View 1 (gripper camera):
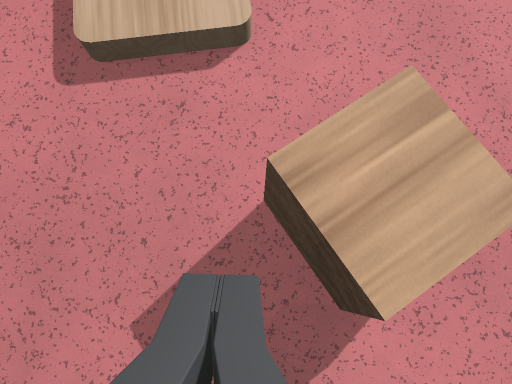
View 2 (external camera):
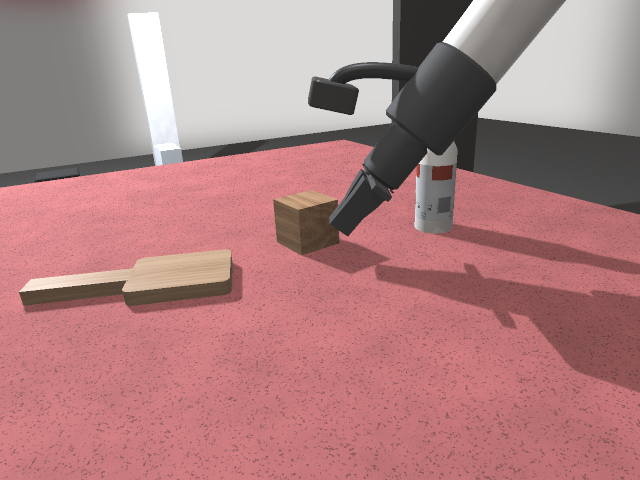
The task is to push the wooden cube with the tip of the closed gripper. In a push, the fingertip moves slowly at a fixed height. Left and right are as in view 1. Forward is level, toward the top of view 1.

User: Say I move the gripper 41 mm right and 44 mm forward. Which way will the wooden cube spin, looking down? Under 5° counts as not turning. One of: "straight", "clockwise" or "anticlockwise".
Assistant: clockwise

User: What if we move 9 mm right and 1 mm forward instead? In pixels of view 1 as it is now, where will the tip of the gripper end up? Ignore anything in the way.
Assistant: [252, 303]

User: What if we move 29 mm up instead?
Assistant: [209, 312]
